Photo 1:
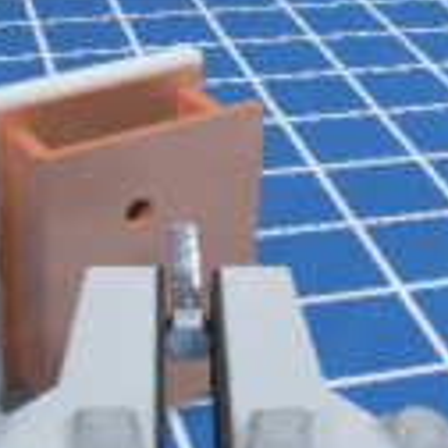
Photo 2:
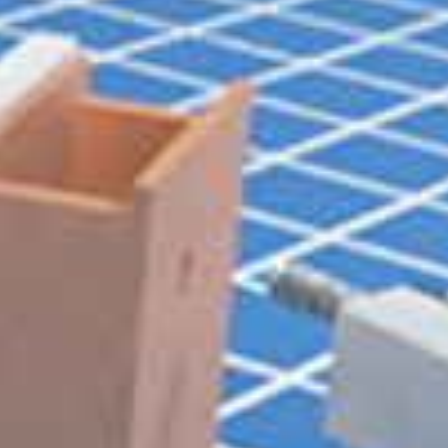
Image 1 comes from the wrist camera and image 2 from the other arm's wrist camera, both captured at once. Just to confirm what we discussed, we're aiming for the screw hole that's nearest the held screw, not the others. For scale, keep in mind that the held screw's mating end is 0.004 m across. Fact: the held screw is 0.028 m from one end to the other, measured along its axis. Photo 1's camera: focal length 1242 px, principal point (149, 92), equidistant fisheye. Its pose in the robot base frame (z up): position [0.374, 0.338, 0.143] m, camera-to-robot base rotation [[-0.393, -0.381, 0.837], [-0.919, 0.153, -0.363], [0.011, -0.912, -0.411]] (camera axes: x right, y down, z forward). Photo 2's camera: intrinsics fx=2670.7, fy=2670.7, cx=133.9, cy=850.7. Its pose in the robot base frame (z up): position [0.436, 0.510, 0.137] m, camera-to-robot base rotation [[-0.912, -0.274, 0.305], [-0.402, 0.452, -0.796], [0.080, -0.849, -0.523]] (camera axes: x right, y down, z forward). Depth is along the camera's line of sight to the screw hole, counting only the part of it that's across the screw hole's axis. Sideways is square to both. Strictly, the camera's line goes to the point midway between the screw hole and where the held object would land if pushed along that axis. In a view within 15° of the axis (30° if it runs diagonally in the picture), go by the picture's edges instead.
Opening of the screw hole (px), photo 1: (139, 212)
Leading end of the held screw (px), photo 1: (184, 233)
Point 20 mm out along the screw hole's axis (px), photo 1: (211, 272)
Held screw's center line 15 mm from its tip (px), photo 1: (186, 287)
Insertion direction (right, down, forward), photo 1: [-0.52, -0.36, 0.78]
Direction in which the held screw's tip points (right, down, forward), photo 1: [0.01, -0.40, 0.91]
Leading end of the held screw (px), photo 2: (280, 280)
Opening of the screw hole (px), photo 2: (184, 274)
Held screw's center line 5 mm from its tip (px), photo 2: (316, 295)
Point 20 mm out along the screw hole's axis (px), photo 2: (383, 309)
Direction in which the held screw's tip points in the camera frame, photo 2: [-0.68, -0.43, 0.60]
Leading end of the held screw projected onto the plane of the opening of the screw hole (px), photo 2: (190, 265)
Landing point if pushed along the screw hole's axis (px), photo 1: (152, 207)
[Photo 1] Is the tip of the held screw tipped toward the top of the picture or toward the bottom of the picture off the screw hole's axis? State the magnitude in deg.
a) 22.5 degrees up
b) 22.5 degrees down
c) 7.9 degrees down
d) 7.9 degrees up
a
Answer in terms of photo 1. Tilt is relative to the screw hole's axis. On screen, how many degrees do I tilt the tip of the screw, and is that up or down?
22.5°, down
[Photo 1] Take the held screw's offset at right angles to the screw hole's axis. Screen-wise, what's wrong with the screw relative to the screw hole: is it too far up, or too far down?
It's too far up on the screen.
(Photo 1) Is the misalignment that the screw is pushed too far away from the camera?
Yes
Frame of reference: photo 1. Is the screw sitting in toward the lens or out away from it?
out
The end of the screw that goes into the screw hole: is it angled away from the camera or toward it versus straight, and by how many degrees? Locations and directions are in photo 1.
Away from the camera, 22.8°
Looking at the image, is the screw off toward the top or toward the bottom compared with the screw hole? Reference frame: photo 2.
It's off toward the top of the image.
